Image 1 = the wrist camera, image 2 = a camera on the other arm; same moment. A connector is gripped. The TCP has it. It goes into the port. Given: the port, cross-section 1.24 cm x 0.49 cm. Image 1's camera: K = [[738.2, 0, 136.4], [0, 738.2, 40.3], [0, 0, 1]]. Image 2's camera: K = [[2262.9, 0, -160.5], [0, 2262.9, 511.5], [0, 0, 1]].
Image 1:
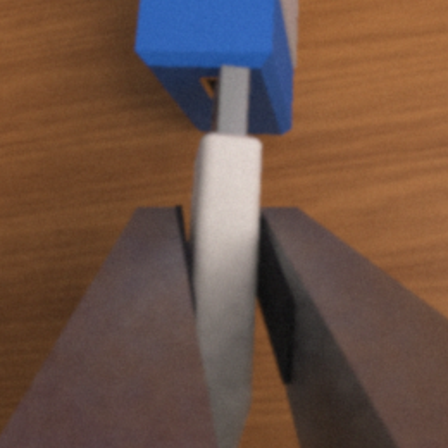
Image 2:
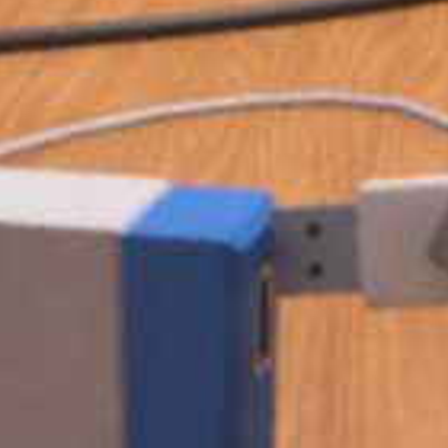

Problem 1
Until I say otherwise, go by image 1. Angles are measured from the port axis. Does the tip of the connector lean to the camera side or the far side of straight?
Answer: It leans to the far side, by 8°.

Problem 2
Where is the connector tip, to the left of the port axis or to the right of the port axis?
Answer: Right

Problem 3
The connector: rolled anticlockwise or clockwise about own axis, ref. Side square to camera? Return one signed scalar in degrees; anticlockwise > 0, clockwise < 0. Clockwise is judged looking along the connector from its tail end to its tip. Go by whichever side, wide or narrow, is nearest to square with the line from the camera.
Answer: -6

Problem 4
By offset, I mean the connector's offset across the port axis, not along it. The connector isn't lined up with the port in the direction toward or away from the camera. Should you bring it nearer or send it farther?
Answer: Farther

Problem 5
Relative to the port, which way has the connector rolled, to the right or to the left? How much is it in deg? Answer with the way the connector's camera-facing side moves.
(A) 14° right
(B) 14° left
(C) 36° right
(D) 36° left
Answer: A
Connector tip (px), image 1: x=230, y=80
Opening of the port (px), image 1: x=224, y=89
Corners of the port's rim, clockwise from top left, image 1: x=205, y=78, x=234, y=79, x=242, y=98, x=216, y=97
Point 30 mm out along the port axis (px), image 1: x=213, y=266
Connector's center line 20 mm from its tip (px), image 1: x=223, y=201
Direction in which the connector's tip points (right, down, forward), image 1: [0.11, -0.89, 0.44]
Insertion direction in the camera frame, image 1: [0.10, -0.94, 0.31]
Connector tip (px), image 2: x=276, y=251
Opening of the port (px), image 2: x=263, y=320
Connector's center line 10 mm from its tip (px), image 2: x=351, y=247
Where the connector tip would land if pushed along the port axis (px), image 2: x=269, y=251
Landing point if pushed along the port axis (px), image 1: x=231, y=74
